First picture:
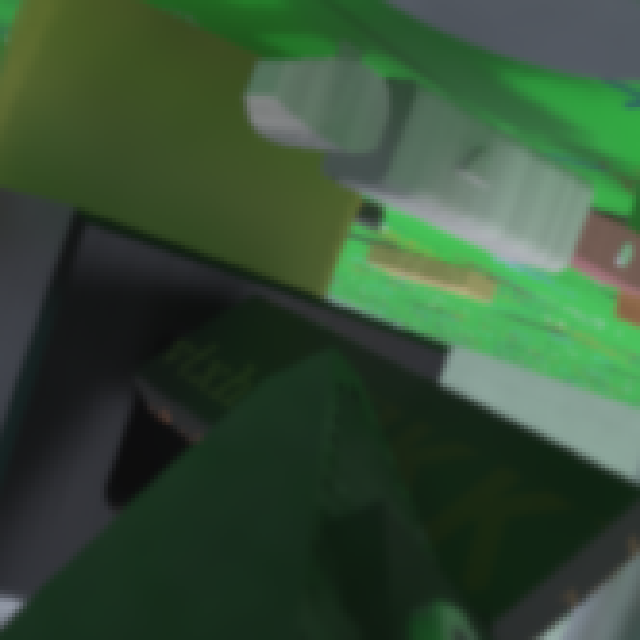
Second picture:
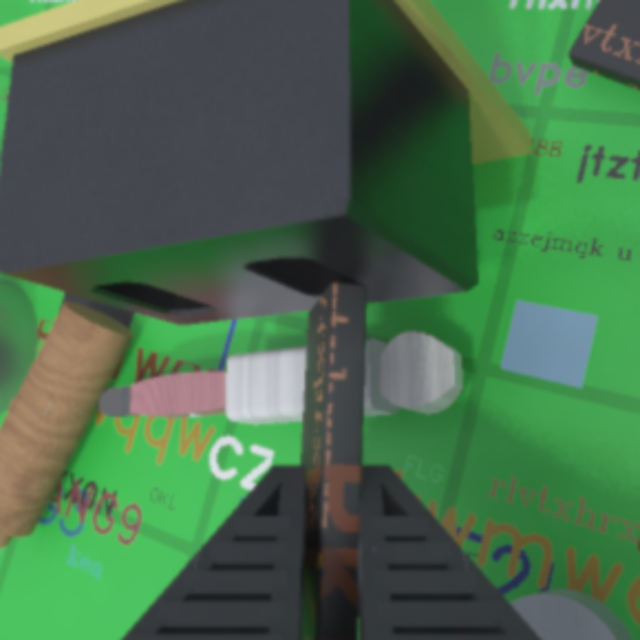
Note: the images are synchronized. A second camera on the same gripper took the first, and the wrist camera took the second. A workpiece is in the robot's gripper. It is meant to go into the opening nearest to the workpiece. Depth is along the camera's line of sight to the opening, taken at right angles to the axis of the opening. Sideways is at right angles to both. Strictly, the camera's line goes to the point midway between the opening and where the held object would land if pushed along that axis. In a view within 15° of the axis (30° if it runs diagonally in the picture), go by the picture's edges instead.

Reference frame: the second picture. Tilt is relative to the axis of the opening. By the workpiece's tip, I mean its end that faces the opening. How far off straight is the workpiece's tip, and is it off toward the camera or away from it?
3°, away from the camera
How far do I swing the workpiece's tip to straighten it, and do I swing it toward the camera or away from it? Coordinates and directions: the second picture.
3°, toward the camera
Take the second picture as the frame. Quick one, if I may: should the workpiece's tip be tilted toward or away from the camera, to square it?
Toward
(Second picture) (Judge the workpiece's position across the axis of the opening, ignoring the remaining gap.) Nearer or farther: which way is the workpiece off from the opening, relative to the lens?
Farther
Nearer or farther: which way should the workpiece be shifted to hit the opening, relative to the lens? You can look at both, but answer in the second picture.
Nearer
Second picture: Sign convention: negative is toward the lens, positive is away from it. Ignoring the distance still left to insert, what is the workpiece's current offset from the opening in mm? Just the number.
9.2
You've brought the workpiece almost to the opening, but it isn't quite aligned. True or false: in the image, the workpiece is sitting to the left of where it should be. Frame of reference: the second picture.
False
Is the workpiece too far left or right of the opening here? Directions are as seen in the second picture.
right
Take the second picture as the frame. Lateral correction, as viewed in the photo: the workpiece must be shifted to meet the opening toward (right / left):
Left
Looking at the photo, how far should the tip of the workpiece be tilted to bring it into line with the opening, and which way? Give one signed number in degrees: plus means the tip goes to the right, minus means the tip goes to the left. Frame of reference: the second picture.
-2°
